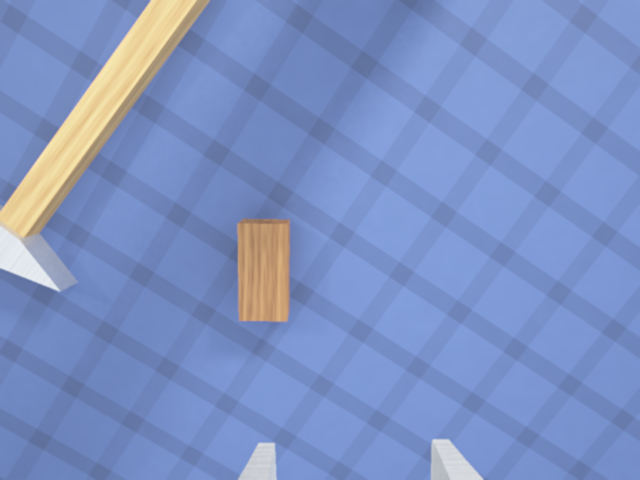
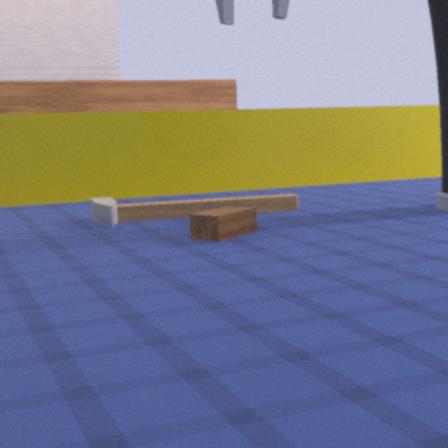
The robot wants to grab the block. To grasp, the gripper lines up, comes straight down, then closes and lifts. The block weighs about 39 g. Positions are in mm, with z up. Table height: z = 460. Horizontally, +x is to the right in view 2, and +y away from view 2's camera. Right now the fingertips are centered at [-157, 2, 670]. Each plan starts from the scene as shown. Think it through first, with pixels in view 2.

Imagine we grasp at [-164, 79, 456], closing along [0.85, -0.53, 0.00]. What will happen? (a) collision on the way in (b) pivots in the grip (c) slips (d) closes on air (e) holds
Open fingertips: [226, 232] and [268, 235]
Their height above the table: -4 mm
Way in: a finger hits the table at [268, 233].
Answer: a

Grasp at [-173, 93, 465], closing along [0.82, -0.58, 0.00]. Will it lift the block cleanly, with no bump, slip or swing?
Open fingertips: [219, 221] and [258, 224]
Their height above the table: 5 mm
Way in: clear.
Between the pads: nothing. They close 3 mm to the side of it.
Answer: No

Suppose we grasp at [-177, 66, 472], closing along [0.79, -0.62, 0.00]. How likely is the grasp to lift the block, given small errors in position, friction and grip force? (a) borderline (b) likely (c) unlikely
Open fingertips: [216, 218] and [255, 222]
Their height above the table: 12 mm
Way in: clear.
The fingers overlap it by 13 mm from their tips.
Width at the pads: 36 mm
Once gripped, the pads press on it head-on.
Weight: about 39 g
Center of mass: [224, 223], 23 mm horizontally from the middle of where it's gripped
The pads can hold that.
Answer: b
